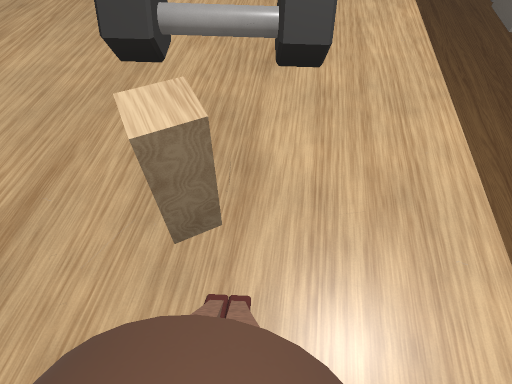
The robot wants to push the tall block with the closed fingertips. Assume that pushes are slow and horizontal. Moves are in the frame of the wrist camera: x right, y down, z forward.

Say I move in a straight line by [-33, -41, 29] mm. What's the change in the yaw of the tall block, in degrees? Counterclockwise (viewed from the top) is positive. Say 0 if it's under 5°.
-35

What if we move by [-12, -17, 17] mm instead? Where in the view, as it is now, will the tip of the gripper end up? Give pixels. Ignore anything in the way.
[208, 265]

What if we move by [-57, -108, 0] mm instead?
[102, 71]

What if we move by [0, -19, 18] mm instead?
[231, 261]

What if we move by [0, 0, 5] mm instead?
[229, 307]
